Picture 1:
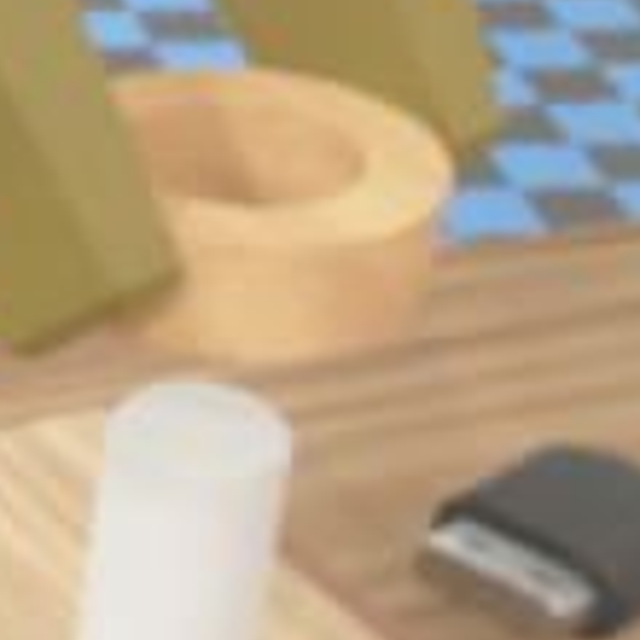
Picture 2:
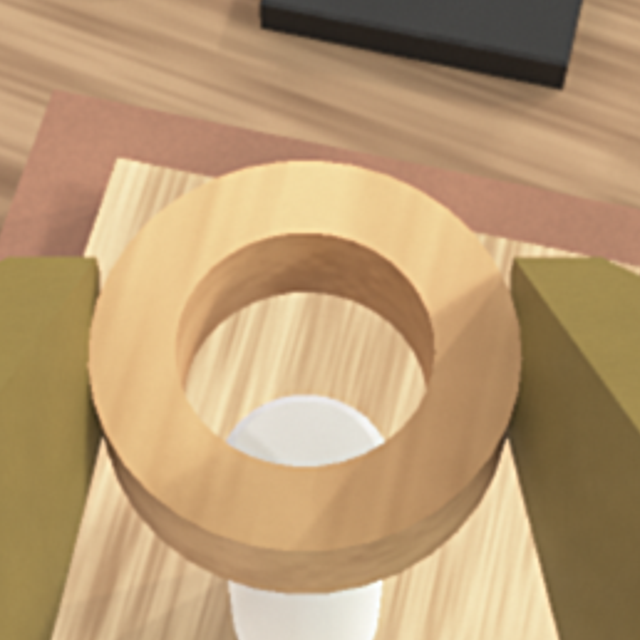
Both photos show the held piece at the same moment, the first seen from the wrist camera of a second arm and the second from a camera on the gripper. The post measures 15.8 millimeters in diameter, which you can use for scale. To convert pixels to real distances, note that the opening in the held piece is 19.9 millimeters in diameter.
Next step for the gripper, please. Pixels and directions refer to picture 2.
It's lined up and straight, so push it straight on.

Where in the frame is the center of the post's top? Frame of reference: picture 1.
[201, 420]

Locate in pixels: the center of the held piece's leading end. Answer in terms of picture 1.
[225, 265]

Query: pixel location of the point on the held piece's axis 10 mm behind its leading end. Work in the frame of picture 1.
[242, 156]

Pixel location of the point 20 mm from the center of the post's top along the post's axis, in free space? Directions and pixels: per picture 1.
[233, 213]

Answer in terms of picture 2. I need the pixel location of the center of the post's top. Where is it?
[304, 470]

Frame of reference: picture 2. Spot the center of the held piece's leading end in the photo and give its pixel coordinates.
[305, 400]

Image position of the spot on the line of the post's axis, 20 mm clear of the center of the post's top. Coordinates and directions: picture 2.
[304, 376]

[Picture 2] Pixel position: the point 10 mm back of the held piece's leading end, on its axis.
[304, 347]

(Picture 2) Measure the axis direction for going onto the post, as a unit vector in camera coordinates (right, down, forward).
[0.00, 0.45, 0.89]

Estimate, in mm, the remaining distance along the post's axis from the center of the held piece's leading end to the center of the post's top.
15.2 mm

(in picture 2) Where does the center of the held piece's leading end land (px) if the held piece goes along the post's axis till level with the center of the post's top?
[305, 470]

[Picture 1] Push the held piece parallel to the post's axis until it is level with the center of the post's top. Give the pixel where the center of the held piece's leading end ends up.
[200, 420]
